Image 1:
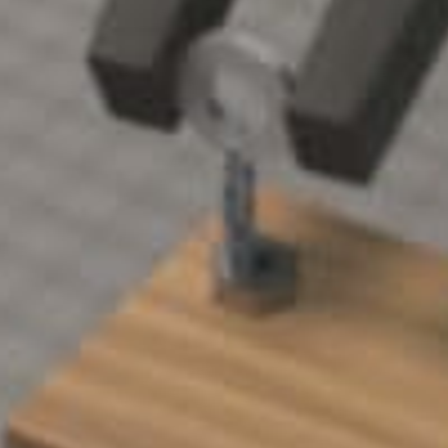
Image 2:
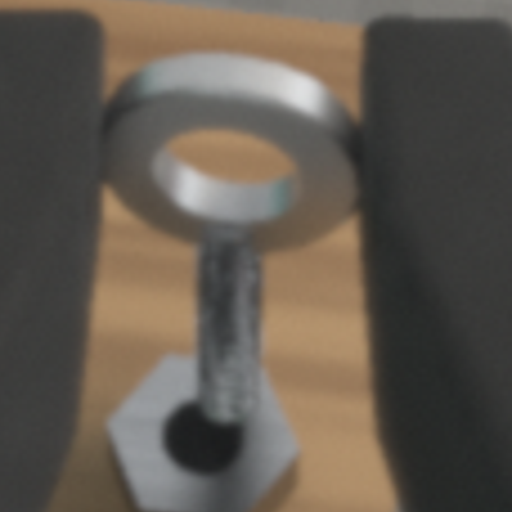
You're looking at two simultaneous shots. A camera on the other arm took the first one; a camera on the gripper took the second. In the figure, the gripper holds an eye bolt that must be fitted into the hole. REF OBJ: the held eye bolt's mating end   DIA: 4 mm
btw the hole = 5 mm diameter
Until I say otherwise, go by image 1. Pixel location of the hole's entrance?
[256, 262]
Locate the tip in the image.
[235, 271]
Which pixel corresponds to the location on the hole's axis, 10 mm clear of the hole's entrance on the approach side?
[258, 191]
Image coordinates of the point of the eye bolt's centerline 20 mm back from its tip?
[239, 123]
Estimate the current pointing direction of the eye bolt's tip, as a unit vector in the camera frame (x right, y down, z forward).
[-0.02, 0.67, 0.74]
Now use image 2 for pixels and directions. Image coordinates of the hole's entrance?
[203, 436]
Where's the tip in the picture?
[227, 394]
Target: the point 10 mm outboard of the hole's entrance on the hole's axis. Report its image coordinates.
[203, 341]
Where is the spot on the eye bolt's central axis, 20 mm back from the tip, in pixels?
[230, 194]
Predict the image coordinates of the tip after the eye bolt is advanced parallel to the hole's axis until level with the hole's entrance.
[227, 396]
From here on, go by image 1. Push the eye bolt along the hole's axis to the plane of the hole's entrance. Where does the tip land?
[235, 272]
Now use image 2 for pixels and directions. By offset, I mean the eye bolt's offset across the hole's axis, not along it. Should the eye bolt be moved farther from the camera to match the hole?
No
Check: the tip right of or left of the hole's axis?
right
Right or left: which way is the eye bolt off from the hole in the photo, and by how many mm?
Right, 1 mm
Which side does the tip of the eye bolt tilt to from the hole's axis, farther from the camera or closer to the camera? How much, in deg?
0.0 degrees
